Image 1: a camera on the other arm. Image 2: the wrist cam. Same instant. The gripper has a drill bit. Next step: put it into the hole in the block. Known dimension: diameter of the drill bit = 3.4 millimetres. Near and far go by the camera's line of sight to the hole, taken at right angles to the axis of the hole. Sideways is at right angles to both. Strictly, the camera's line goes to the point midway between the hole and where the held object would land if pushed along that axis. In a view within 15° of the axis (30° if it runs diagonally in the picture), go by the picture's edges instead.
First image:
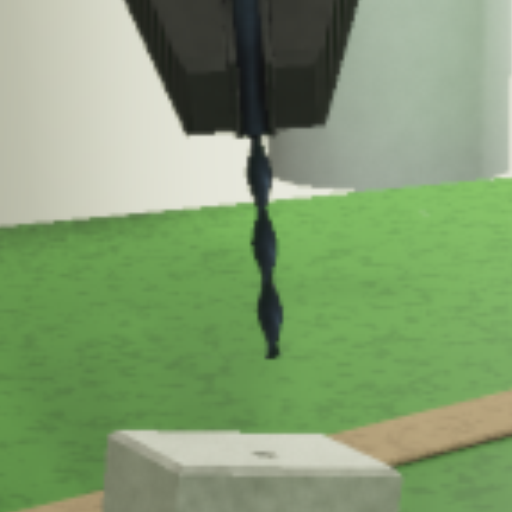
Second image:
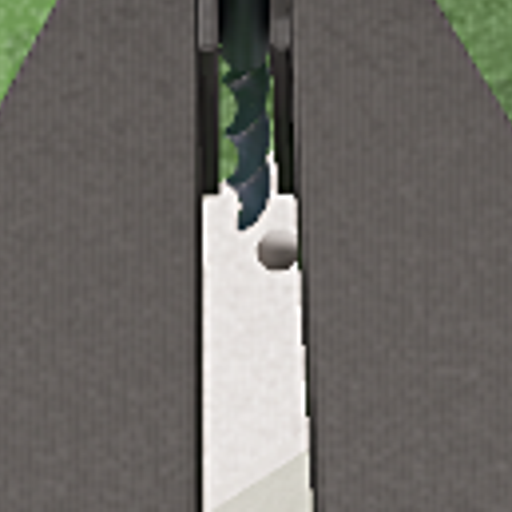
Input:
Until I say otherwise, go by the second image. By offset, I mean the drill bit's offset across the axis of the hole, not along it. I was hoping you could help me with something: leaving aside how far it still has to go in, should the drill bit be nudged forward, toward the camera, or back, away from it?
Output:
back

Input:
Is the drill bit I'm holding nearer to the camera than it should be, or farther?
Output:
It's nearer than it should be.

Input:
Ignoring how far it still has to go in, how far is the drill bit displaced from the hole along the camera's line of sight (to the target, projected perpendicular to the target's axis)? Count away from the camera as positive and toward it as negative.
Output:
-2 mm

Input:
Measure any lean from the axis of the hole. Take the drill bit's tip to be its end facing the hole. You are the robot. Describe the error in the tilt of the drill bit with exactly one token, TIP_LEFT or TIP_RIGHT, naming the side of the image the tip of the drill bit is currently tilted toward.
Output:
TIP_LEFT

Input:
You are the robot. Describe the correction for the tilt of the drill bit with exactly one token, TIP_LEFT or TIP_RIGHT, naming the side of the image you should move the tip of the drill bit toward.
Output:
TIP_RIGHT

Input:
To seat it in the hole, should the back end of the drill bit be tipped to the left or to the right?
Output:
left
